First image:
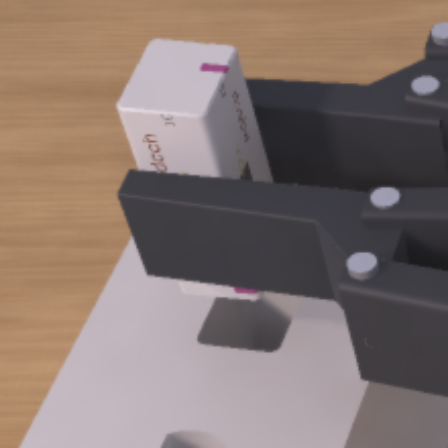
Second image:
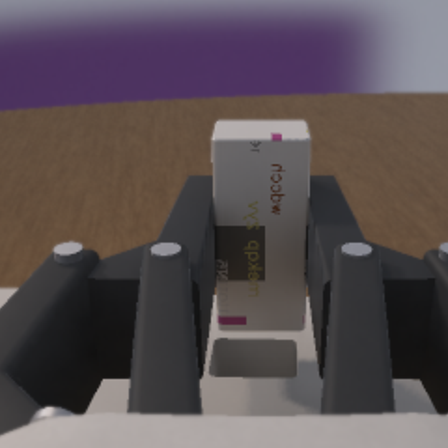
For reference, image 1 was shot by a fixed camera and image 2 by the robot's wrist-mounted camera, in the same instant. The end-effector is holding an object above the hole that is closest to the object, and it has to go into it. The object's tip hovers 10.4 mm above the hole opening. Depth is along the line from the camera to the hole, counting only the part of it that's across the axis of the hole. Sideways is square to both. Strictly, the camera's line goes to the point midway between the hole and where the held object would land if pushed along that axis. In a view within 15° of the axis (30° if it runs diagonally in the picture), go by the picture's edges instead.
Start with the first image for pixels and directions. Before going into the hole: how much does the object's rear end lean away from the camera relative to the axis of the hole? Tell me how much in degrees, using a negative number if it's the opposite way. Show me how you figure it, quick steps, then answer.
If it were straight, the object would be seen about 48° from end-on
It's seen about 48° from end-on
Its rear end leans 48 - 48 = 0°
So: 0

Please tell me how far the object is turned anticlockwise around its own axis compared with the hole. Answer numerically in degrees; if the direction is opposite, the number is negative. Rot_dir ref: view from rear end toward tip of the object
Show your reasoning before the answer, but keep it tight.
Across its tip, its midline runs from [195, 258] to [275, 266]
Matched to the hole, that would run from [196, 257] to [275, 267]
So it's rolled about 2° anticlockwise
So: 2

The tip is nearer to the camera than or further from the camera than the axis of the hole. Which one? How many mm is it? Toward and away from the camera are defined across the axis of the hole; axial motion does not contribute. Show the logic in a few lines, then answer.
The first image: tip at [235, 262], hole at [252, 310]
The second image: tip at [261, 314], hole at [254, 357]
Let g be the gap along the axis, d the offset away from the first image's camera, and s the offset to the right in the first image
s ≈ -0.3 mm
In the first image it looks 8.9 mm out along the axis: 0.73 g + 0.69 d = 8.9
In the second image it looks 1.6 mm across the axis (right is positive): 0.89 d + 0.46 s = 1.6
Solving: g = 10.3 mm, d = 2.0 mm
So: further, 2.0 mm
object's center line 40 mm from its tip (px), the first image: [178, 79]
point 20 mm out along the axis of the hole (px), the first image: [227, 229]
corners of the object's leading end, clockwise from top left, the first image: [211, 224], [289, 231], [261, 302], [180, 294]
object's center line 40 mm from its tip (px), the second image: [261, 132]
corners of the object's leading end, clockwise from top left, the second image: [220, 298], [301, 298], [305, 332], [217, 332]
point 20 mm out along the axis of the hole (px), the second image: [253, 277]
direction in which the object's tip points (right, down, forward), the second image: [0.00, 0.92, 0.39]
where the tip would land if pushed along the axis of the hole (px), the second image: [261, 354]
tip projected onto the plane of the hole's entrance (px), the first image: [248, 304]
